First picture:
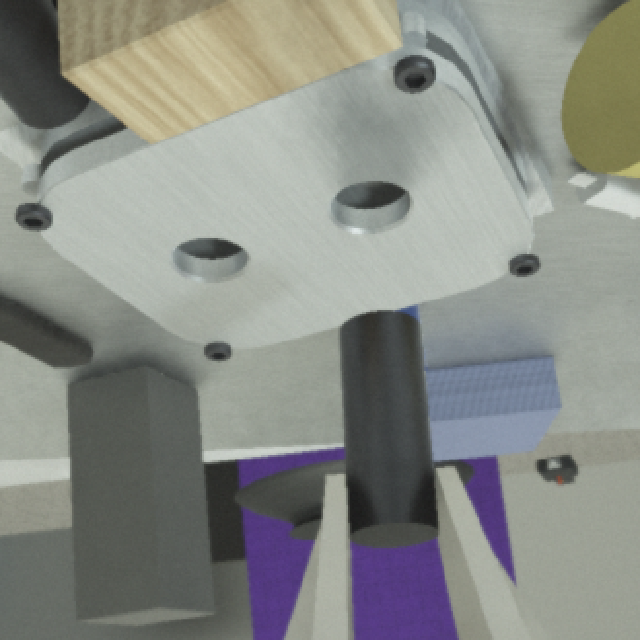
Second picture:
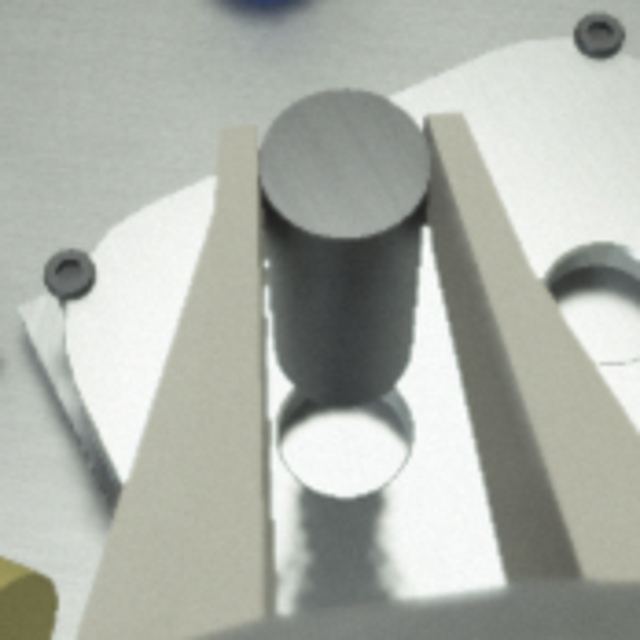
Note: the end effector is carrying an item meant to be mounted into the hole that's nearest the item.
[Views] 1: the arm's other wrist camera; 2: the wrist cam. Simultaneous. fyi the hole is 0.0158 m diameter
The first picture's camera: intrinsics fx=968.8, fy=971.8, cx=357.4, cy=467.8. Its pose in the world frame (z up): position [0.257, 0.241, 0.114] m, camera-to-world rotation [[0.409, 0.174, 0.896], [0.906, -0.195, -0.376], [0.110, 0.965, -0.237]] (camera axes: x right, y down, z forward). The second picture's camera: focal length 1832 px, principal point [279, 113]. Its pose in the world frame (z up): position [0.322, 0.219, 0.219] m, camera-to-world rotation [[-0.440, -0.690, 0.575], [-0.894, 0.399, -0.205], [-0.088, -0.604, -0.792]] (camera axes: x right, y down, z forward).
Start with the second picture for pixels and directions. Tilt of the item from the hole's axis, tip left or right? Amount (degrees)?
0°
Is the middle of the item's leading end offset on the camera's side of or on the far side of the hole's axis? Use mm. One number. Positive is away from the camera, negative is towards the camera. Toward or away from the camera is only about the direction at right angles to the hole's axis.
-0.1
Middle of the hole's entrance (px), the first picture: [370, 208]
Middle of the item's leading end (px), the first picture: [380, 331]
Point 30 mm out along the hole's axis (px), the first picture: [381, 345]
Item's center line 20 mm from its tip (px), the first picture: [387, 430]
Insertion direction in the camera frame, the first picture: [-0.06, -0.94, 0.35]
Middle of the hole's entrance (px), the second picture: [344, 430]
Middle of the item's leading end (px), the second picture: [343, 340]
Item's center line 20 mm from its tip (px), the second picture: [343, 258]
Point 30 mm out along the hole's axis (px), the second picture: [343, 328]
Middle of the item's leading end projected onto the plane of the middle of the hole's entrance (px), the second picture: [343, 431]
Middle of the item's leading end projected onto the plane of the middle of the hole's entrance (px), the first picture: [371, 208]
